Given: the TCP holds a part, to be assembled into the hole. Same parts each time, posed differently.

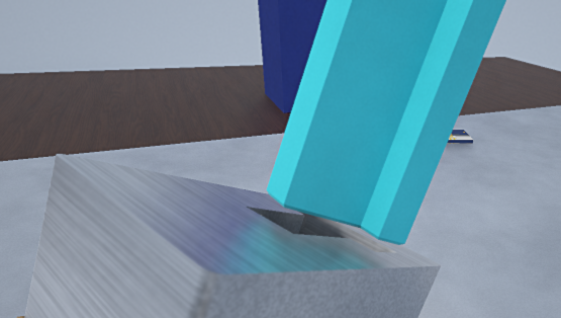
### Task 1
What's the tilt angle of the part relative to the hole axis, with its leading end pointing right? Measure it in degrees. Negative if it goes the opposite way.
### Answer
0.0
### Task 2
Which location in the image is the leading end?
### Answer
x=327, y=215
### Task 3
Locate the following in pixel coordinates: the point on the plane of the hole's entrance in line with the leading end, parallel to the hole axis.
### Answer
x=322, y=227

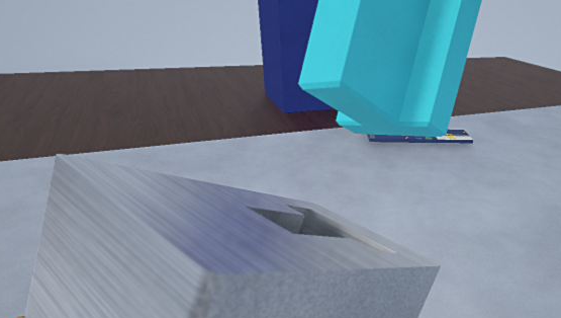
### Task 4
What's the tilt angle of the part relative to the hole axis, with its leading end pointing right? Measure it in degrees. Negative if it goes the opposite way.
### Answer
+5.6
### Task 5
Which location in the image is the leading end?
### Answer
x=361, y=114
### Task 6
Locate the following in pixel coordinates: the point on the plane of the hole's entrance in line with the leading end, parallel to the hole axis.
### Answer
x=320, y=227

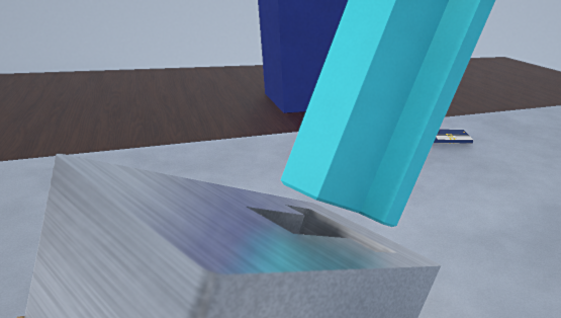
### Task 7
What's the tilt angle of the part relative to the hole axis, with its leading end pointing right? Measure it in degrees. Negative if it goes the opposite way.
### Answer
-2.1
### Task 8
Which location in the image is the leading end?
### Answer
x=330, y=202
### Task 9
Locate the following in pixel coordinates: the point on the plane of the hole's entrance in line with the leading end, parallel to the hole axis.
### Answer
x=323, y=220

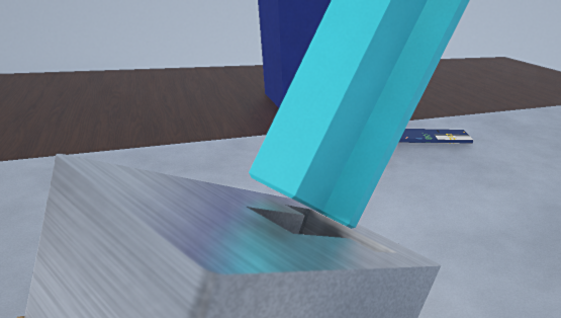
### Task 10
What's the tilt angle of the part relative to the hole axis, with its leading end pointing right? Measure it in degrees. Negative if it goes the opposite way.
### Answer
-7.0
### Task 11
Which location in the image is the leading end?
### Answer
x=293, y=199
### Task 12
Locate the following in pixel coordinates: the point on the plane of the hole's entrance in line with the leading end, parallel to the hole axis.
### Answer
x=289, y=211

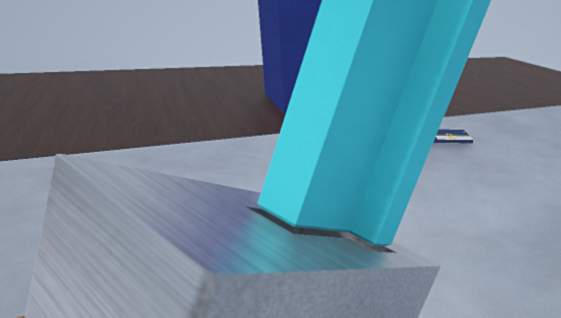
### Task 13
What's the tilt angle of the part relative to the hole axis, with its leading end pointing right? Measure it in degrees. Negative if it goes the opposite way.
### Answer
0.0
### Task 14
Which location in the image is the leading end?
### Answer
x=316, y=222
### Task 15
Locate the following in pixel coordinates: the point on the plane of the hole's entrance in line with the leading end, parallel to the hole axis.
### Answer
x=315, y=225

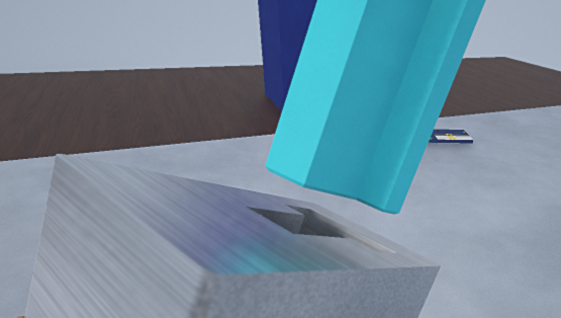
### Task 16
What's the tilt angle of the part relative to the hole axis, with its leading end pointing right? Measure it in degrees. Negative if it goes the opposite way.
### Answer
0.0
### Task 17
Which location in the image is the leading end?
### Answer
x=323, y=188
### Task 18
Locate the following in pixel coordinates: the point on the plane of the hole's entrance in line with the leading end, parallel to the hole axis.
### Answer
x=311, y=223

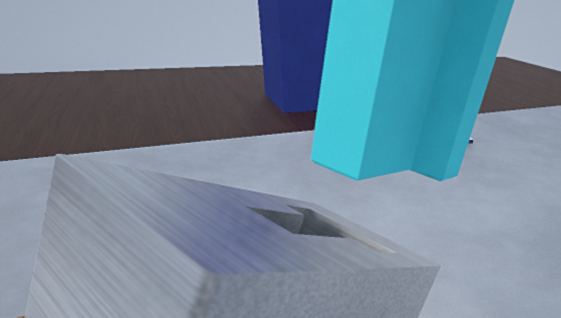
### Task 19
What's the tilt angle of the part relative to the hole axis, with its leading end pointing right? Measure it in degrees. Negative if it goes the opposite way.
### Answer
+9.1
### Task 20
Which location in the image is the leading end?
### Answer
x=373, y=165
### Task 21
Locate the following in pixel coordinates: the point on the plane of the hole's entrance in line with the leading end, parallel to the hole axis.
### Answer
x=345, y=240
